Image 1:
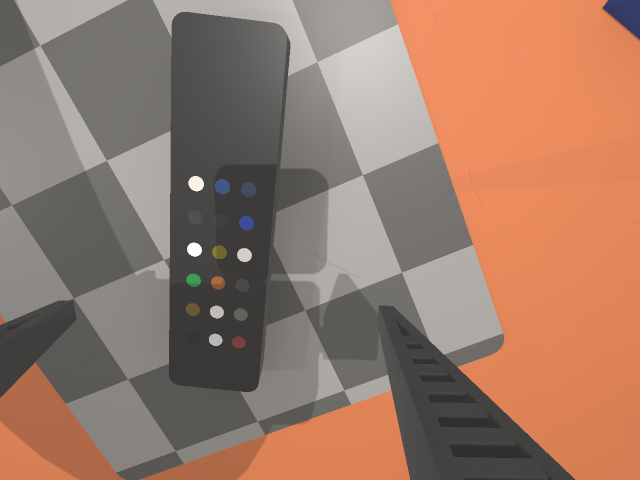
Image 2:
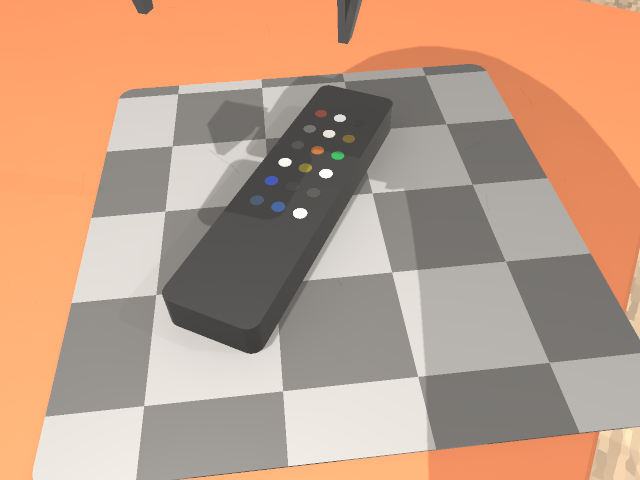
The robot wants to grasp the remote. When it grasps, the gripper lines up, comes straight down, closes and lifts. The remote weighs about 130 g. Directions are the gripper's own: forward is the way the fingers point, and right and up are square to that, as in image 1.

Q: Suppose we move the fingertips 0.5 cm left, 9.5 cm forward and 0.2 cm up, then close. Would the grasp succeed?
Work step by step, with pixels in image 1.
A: Open fingertips: (170, 219) and (343, 222)
Their height above the table: 0.6 cm
Way in: clear.
The fingers overlap it by 1.3 cm from their tips.
Width at the pads: 4.7 cm
Once gripped, the pads press on it head-on.
Weight: about 130 g
Center of mass: (225, 223), 0.3 cm horizontally from the middle of where it's gripped
The pads can hold that.
Answer: Yes.
